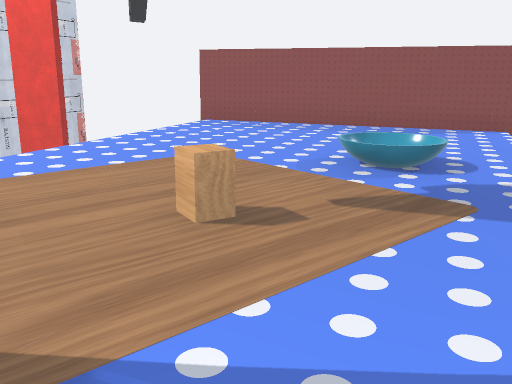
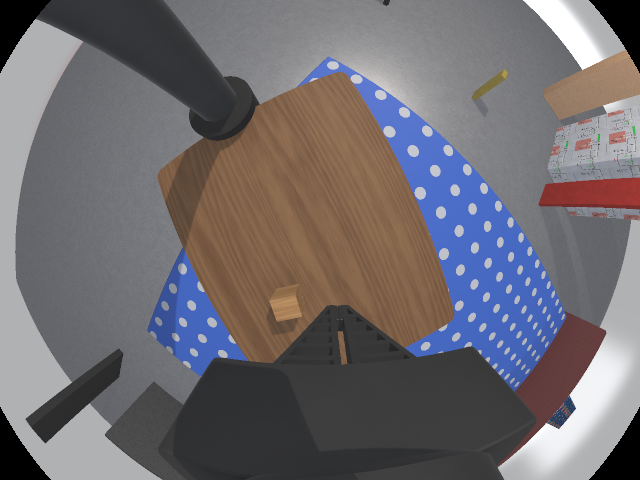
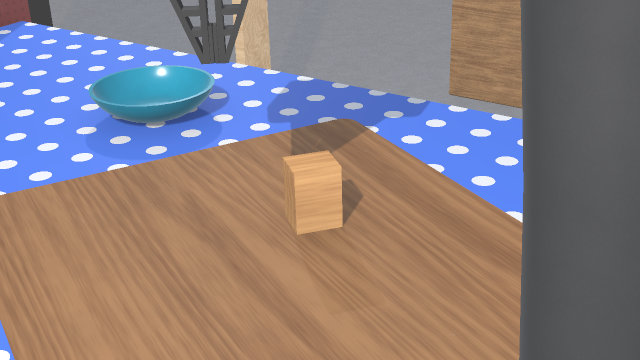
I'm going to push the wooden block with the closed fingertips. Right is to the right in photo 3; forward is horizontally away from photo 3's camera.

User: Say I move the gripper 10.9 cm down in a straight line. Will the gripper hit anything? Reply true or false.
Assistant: false
